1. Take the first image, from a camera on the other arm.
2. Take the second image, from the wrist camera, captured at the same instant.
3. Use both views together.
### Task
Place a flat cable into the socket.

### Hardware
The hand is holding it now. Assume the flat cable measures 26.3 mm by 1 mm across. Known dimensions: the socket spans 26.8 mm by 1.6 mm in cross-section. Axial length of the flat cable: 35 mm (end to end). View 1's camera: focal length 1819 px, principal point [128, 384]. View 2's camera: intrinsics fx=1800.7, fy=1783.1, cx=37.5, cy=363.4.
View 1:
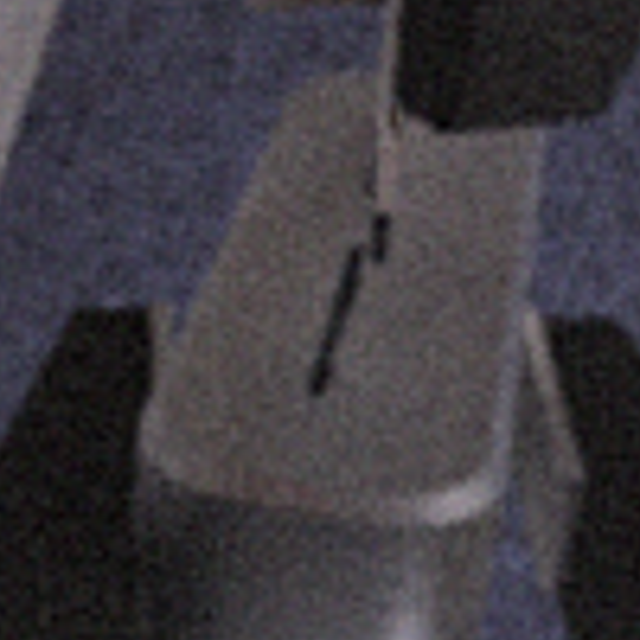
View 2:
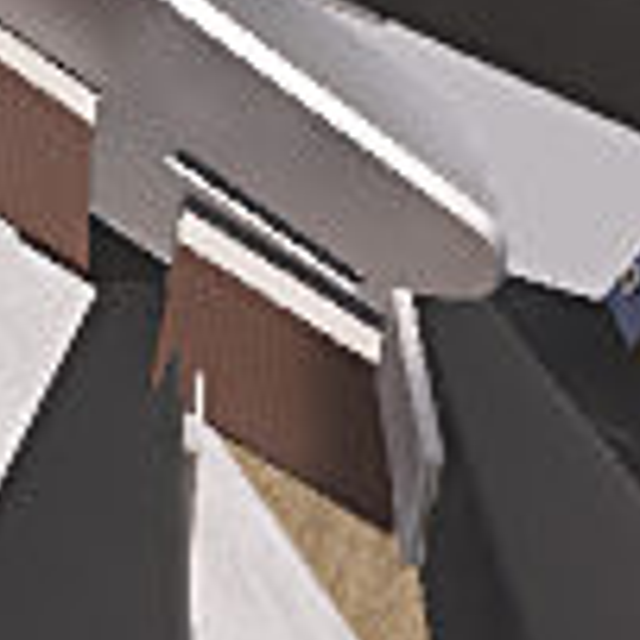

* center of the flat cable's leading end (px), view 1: [377, 210]
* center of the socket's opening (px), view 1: [338, 314]
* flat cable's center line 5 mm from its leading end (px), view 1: [385, 148]
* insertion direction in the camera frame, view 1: [-0.04, 0.86, 0.51]
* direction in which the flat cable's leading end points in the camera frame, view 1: [-0.07, 0.92, 0.40]
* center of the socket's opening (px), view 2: [270, 221]
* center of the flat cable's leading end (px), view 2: [289, 260]
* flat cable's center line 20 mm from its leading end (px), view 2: [280, 366]
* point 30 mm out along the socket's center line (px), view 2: [286, 395]
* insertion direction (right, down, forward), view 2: [0.05, -0.62, 0.78]
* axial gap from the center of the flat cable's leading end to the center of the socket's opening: 0.0097 m
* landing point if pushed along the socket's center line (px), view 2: [283, 209]
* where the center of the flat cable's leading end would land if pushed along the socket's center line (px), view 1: [364, 318]
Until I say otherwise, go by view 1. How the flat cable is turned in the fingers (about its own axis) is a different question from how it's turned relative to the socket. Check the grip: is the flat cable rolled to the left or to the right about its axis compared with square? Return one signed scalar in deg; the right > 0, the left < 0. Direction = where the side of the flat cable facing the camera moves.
-31
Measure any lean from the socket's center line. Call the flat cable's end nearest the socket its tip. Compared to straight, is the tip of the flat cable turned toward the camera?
Yes
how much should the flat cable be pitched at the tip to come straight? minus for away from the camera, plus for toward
-7°
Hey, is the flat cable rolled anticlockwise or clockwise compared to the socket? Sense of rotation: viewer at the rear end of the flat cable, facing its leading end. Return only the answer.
anticlockwise
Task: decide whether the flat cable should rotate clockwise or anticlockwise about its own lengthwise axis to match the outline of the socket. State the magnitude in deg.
6 degrees clockwise
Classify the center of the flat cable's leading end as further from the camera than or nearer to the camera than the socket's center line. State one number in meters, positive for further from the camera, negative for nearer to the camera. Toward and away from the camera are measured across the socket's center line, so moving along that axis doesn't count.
-0.0001
